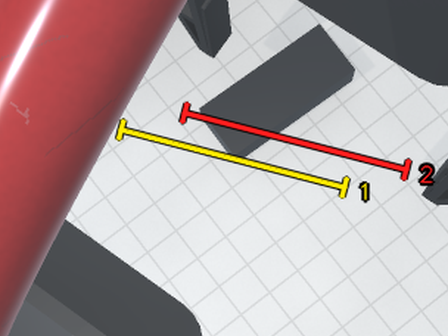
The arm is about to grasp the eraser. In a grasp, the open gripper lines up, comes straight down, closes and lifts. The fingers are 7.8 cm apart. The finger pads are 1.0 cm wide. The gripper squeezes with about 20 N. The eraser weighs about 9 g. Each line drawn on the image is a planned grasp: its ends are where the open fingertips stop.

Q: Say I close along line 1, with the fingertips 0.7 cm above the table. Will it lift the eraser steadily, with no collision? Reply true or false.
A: false
